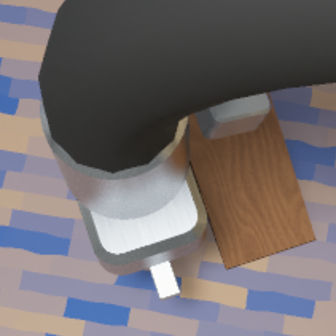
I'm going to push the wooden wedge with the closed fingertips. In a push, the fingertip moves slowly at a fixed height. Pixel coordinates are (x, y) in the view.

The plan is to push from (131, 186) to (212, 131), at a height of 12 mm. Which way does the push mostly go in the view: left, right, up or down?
right

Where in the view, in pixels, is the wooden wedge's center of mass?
(239, 163)

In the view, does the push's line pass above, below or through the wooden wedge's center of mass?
Above it

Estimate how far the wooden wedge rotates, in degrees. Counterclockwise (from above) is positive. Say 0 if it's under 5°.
-22
